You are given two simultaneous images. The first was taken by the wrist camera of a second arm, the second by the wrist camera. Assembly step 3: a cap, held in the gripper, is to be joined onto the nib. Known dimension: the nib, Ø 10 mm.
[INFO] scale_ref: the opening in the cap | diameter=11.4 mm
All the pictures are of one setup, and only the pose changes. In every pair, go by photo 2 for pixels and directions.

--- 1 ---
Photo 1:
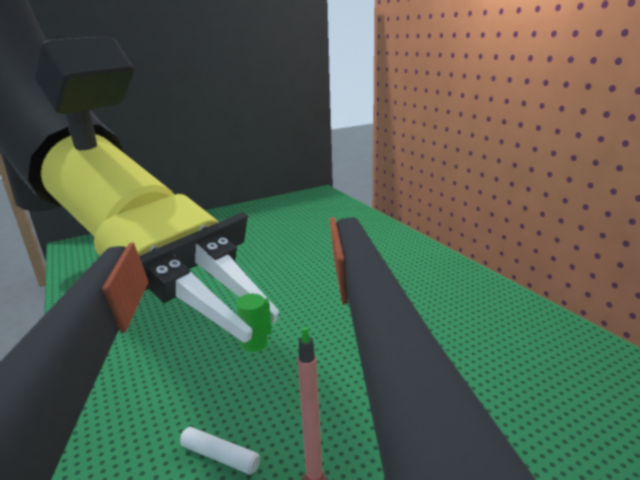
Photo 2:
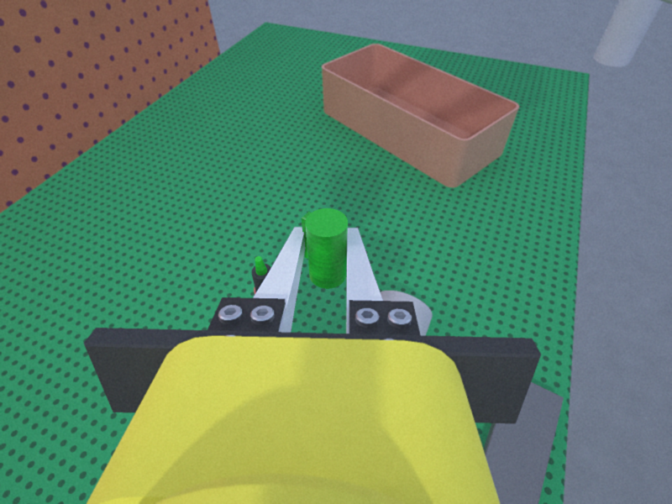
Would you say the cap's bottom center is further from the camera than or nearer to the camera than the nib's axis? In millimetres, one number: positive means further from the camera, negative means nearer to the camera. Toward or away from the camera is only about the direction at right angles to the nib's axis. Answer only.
-17

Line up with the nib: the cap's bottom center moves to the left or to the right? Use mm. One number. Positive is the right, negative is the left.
-27

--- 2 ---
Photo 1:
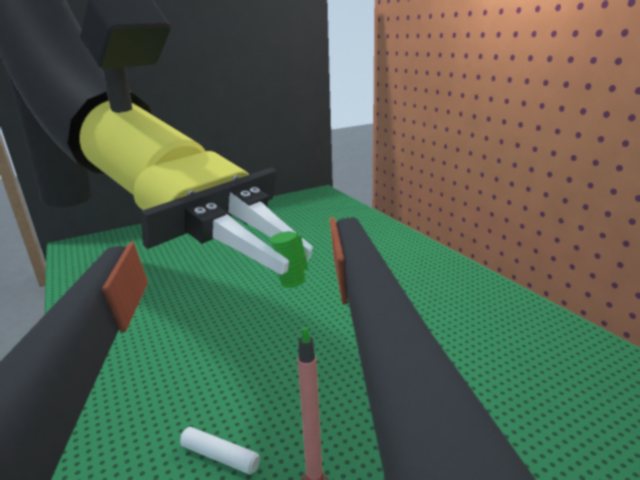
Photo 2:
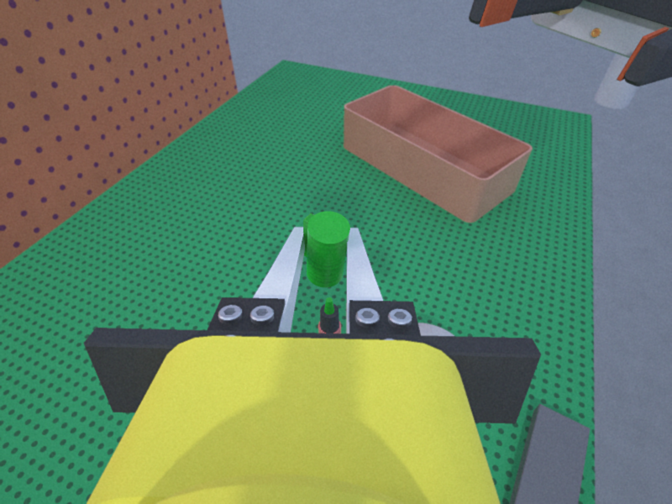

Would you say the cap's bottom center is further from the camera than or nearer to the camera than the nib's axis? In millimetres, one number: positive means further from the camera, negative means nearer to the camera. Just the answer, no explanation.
-8

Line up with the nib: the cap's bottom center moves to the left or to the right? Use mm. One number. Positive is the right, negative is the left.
2
